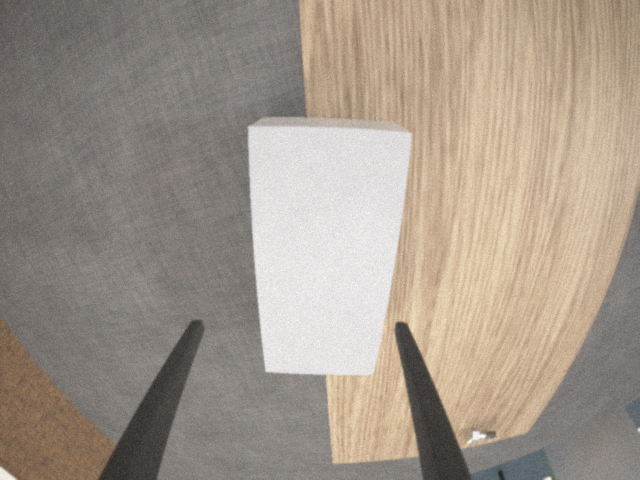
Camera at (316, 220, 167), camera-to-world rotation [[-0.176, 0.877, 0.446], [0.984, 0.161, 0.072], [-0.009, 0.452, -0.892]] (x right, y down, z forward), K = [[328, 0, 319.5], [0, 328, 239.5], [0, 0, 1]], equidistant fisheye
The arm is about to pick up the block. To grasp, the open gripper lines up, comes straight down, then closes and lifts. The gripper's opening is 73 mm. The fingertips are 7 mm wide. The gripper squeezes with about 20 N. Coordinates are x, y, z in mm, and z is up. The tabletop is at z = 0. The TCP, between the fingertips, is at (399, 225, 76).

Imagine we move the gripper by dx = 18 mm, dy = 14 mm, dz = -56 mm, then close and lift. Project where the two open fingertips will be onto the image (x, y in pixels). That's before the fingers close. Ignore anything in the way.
(258, 286) and (391, 286)

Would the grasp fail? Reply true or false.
false
